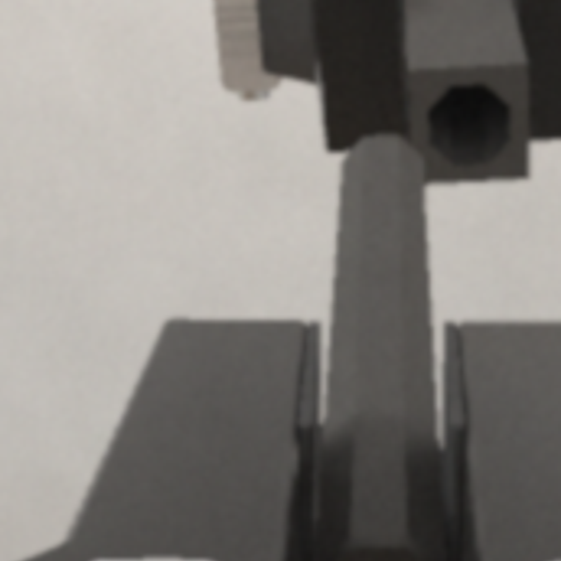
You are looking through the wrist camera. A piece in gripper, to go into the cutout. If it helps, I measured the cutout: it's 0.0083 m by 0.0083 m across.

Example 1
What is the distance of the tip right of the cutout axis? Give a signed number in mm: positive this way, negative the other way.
-8.6

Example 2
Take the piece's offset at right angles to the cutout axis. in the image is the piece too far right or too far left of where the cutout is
too far left

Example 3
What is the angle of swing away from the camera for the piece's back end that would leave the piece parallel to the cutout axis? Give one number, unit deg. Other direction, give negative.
0
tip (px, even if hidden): (383, 174)
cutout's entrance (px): (469, 125)
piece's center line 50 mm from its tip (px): (382, 378)
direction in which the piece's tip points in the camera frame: [-0.02, -0.44, 0.90]
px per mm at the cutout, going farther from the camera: 9.8
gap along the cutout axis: 15.9 mm
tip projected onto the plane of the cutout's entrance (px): (383, 128)
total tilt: 0°
